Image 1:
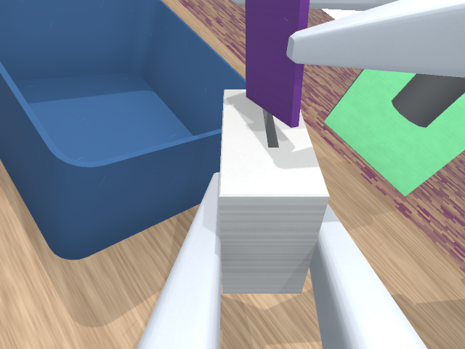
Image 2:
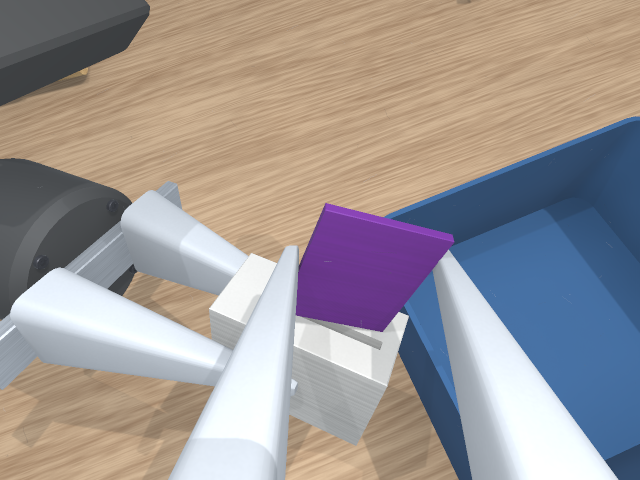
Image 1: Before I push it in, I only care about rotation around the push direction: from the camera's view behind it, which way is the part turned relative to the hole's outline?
Counterclockwise
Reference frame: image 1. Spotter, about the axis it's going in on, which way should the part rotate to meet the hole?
Clockwise
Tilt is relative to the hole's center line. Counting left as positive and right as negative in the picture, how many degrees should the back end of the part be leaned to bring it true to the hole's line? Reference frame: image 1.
-3°
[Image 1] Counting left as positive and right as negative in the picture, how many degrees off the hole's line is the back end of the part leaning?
3°
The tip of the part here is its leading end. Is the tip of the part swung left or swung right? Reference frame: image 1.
It's swung right.
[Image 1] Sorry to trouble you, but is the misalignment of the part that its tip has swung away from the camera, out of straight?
No
